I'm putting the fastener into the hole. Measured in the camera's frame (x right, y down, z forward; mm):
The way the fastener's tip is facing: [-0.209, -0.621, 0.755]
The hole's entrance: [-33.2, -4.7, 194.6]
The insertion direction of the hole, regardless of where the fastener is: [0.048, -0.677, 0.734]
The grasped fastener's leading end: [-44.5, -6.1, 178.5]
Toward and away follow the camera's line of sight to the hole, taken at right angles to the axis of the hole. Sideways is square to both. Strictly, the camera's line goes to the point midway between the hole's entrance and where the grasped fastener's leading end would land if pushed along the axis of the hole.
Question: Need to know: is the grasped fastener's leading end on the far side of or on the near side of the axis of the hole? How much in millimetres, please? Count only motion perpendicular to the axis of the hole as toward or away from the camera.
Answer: 7.4 mm to the near side

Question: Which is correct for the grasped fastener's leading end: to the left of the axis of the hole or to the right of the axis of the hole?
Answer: left

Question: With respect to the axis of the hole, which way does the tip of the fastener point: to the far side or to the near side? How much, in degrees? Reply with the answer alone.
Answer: 8.3 deg to the far side

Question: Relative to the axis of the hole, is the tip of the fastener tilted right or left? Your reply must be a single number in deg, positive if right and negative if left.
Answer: -12.7
